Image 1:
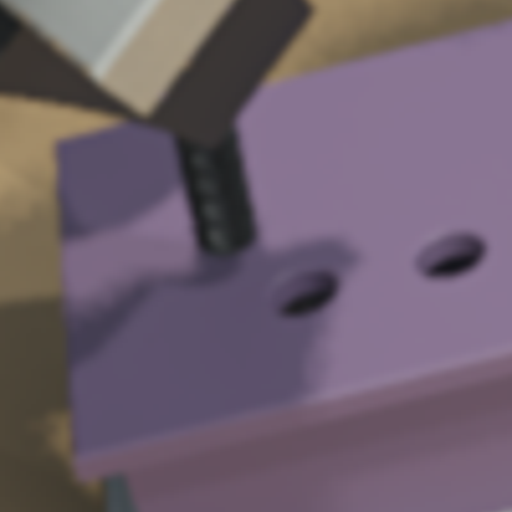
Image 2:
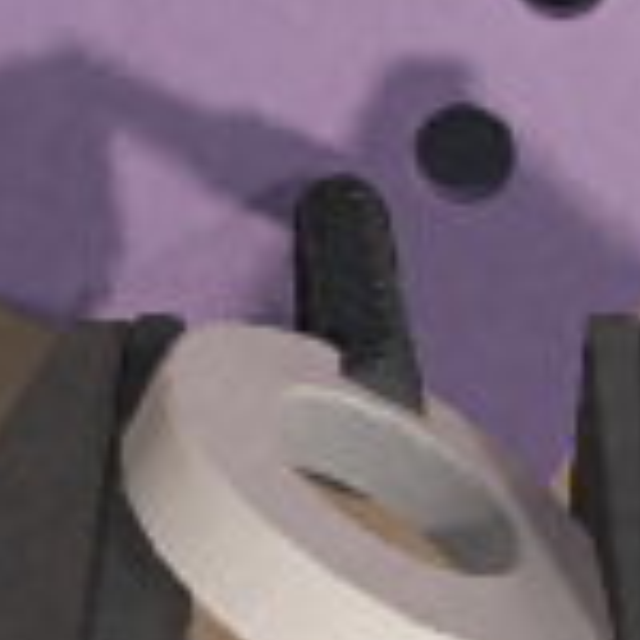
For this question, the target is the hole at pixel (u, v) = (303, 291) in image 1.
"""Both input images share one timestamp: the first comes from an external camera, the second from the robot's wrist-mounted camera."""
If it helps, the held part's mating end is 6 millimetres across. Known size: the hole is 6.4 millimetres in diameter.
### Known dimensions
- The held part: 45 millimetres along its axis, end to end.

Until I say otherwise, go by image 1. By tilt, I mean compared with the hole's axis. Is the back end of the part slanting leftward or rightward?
It slants rightward.
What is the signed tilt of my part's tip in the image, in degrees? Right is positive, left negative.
-6°
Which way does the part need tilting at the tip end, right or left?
Right
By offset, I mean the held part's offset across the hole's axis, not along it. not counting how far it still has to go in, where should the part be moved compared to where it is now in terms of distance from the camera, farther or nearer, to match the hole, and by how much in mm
nearer, 6.2 mm
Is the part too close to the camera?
No.
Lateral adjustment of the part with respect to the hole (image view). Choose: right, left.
Right
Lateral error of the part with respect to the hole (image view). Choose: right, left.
Left
